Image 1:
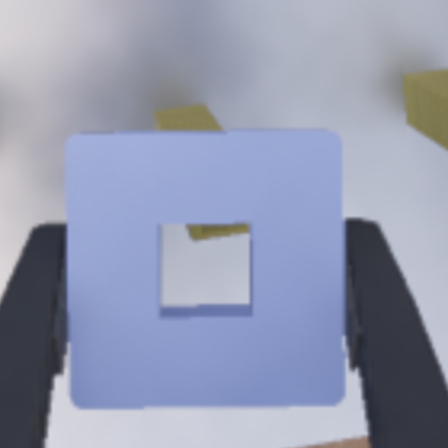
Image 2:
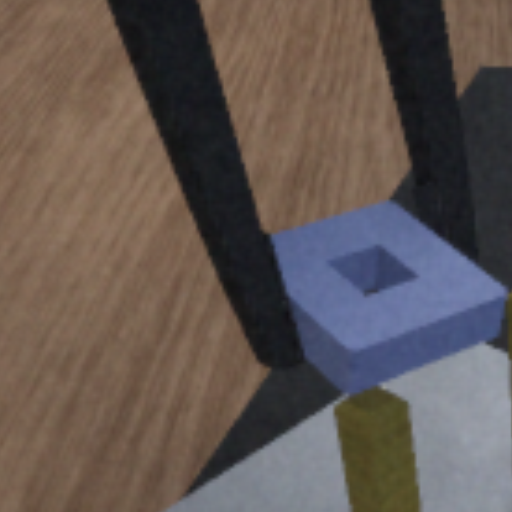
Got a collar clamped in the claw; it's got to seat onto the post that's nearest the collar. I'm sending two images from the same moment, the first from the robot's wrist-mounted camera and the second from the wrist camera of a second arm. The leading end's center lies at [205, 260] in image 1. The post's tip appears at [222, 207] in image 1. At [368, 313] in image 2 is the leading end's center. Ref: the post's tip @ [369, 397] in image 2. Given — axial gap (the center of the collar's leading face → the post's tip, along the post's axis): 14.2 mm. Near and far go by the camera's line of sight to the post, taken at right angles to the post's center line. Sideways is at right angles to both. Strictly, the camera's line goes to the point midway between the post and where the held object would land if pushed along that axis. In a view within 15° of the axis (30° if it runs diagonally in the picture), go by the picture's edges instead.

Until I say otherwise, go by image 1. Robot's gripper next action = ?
Tilt the collar's rear end 2° to the right and 12° away from the viewer, pivoting on its leading end. Twist it 7° anticlockwise, as seen from its rear end. Move the collar 5.0 mm to the right and 1.3 mm toward the viewer. Then guide it straight on.

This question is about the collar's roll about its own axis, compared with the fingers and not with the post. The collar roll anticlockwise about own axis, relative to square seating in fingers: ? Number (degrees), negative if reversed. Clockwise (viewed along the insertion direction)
0
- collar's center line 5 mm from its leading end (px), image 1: [205, 265]
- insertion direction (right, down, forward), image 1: [-0.11, -0.19, 0.98]
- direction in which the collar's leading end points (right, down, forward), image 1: [0.01, -0.02, 1.00]
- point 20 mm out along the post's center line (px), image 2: [356, 300]
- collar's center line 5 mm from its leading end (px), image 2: [370, 289]
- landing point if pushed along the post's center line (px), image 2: [377, 380]
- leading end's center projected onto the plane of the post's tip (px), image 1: [193, 230]

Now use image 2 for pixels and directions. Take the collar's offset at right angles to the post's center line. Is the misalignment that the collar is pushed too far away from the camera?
Yes

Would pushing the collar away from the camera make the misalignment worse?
Yes

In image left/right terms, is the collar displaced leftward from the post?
No

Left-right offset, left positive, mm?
-1.7 mm
